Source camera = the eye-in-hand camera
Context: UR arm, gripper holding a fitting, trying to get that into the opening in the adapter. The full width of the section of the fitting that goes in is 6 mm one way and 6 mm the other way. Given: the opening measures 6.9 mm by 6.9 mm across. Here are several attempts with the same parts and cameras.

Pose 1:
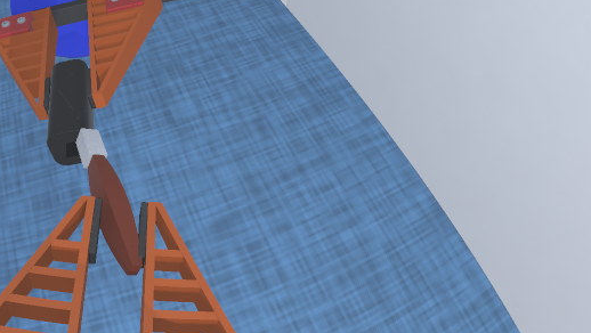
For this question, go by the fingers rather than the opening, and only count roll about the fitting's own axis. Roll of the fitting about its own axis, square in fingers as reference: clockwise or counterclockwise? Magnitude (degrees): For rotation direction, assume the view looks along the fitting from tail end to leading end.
16 degrees clockwise
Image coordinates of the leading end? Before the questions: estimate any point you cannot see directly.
[86, 135]
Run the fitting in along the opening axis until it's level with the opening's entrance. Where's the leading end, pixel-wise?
[86, 131]

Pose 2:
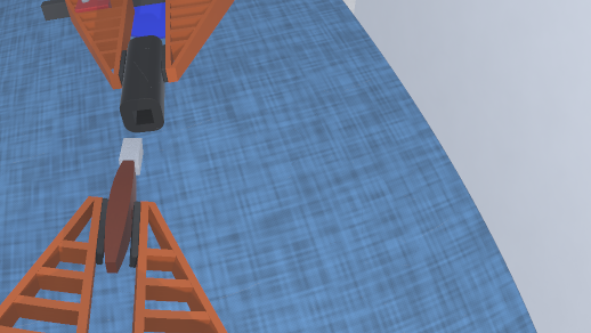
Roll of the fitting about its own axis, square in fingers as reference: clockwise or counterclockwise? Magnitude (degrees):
10 degrees counterclockwise
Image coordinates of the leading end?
[133, 144]
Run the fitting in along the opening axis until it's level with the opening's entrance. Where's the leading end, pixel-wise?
[136, 113]
